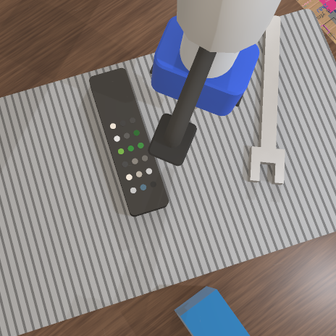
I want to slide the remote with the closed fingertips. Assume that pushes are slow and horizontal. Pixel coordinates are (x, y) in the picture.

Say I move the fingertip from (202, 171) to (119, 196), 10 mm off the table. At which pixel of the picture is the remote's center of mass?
(127, 141)

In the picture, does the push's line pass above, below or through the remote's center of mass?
Below it

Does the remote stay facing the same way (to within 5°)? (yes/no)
no
